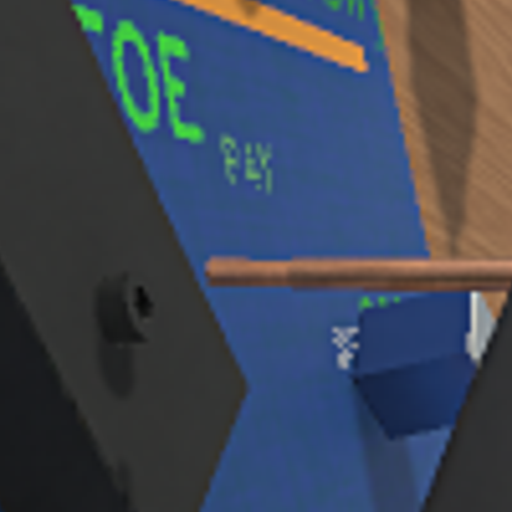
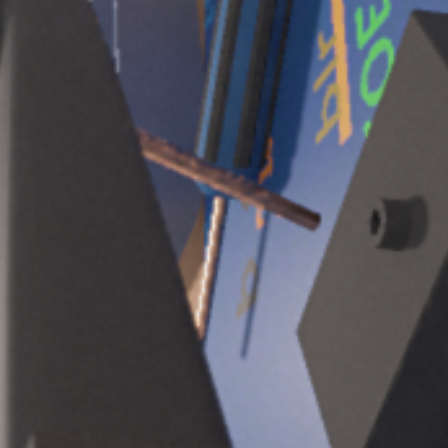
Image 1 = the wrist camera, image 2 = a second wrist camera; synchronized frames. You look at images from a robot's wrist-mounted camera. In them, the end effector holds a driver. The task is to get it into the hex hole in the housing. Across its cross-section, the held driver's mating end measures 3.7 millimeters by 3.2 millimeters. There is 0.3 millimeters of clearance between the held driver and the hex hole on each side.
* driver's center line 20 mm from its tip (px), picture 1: (378, 274)
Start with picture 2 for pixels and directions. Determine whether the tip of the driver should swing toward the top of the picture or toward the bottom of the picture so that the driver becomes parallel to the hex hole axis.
up
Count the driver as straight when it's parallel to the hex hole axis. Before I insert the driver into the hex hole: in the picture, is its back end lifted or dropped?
Lifted
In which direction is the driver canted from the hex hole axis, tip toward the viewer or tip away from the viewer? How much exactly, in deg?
7.5 degrees away
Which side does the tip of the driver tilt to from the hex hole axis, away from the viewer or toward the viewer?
away
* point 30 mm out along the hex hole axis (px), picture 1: (373, 244)
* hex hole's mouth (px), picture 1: (143, 304)
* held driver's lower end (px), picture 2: (316, 223)
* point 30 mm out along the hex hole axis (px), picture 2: (199, 201)
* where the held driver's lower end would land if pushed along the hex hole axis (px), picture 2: (371, 229)
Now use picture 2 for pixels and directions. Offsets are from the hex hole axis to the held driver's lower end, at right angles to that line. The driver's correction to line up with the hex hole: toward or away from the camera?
Toward
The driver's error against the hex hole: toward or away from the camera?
Away
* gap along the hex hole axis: 9.6 mm
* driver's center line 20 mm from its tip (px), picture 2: (212, 175)
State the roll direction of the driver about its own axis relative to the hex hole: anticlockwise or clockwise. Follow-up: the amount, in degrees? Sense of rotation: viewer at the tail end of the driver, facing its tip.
Unclear from this view: probably between 17.0 degrees clockwise and 26.0 degrees anticlockwise. I'd look again from closer, or from another side.
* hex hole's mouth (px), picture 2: (374, 222)
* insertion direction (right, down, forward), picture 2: [0.99, 0.13, 0.08]
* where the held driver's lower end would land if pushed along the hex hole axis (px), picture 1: (138, 292)
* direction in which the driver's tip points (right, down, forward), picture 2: [0.89, 0.42, 0.17]
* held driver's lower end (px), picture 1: (208, 273)
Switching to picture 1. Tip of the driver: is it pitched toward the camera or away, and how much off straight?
Toward, 11.2°
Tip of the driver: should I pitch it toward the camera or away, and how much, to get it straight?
Away, 11.2°
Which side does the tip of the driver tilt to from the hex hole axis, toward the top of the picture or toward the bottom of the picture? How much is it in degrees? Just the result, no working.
14.5 degrees up
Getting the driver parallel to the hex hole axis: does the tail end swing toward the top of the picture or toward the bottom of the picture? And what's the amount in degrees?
14.5 degrees up
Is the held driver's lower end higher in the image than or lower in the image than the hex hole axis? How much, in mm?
1.5 mm higher
